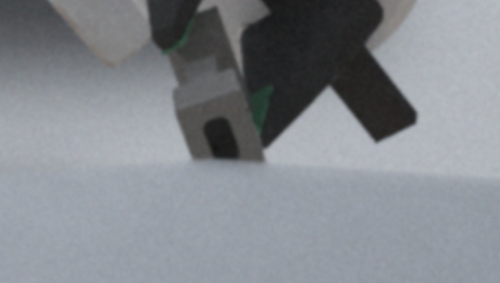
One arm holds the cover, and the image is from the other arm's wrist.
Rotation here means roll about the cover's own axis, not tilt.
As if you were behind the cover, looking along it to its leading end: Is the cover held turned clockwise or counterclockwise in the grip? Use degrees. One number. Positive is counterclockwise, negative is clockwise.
18
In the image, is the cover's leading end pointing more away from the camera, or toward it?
Toward
